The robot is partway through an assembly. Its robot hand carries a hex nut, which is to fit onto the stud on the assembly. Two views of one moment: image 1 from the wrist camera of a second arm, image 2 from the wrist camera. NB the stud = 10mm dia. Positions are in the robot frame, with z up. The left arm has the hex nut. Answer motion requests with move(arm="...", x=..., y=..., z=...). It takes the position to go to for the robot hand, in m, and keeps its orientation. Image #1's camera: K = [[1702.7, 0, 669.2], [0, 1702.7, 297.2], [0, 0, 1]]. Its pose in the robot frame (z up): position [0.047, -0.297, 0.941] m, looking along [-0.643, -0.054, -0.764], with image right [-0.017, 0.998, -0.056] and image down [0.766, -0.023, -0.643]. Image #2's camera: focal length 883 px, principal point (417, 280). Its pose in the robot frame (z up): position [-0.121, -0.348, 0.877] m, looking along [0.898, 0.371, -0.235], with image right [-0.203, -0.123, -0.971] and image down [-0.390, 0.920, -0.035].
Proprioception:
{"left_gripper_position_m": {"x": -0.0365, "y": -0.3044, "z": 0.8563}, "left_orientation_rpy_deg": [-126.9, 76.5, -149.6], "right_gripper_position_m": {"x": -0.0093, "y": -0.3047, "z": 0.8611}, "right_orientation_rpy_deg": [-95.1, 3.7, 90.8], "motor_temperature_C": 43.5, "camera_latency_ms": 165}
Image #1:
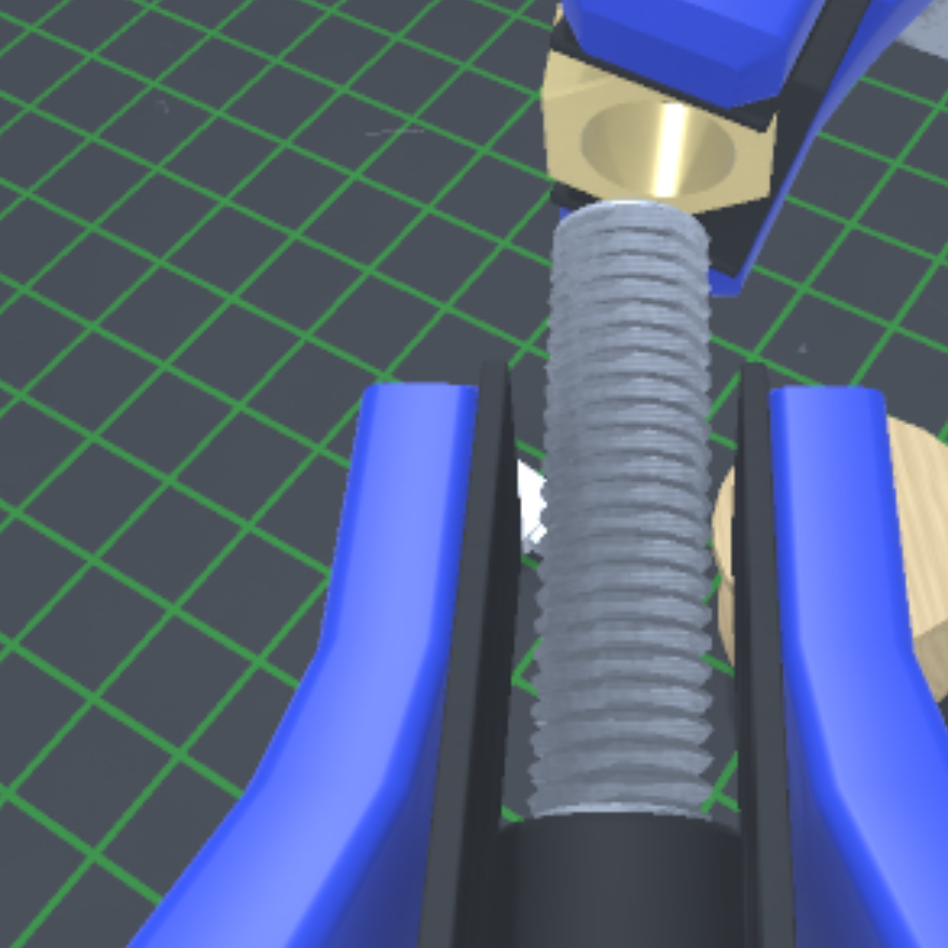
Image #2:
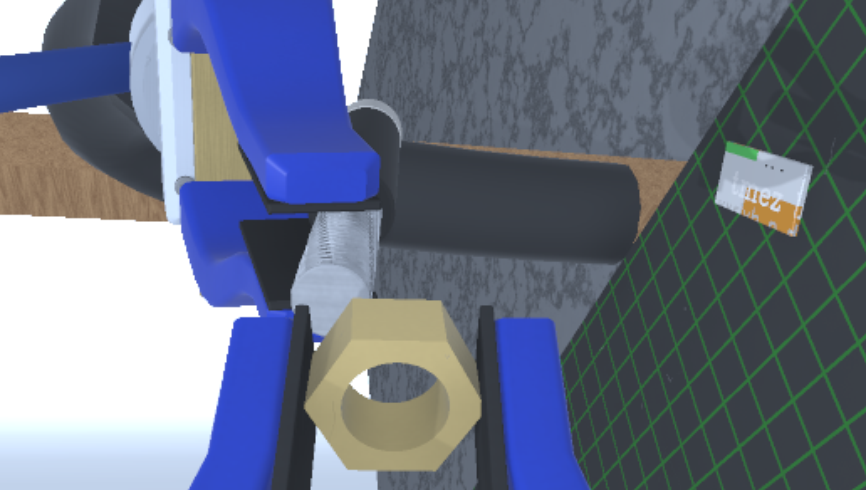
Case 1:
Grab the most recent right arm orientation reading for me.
[-95.1, 3.7, 90.8]
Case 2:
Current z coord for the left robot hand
0.8563 m
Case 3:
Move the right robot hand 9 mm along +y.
move(arm="right", x=-0.0093, y=-0.2957, z=0.8611)
